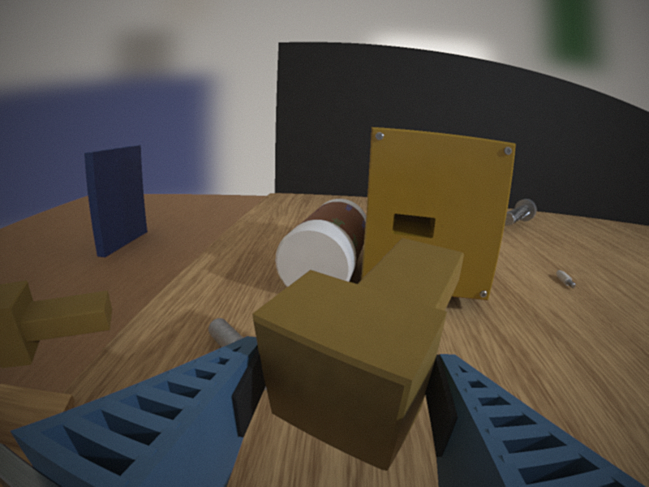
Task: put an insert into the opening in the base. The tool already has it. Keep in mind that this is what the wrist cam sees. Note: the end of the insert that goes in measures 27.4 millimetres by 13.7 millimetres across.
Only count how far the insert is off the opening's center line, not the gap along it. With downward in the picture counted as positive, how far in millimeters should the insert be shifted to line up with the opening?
+8.1 mm
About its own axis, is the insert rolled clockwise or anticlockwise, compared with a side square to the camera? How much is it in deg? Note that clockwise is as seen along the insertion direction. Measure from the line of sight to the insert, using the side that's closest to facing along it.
23° anticlockwise
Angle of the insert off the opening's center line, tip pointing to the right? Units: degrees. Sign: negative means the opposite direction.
19
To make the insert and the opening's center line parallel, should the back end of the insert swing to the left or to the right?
right
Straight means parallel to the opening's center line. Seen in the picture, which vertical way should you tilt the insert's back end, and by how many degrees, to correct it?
Up, 7°
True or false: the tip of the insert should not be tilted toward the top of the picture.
True
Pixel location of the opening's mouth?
(413, 226)
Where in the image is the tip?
(430, 259)
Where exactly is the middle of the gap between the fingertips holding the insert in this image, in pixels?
(348, 368)
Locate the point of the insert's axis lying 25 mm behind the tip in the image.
(410, 289)
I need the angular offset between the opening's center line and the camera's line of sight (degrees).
15
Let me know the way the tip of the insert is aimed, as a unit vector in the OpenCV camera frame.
[0.54, -0.38, 0.75]
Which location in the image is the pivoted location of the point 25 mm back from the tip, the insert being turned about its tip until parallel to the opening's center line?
(433, 285)
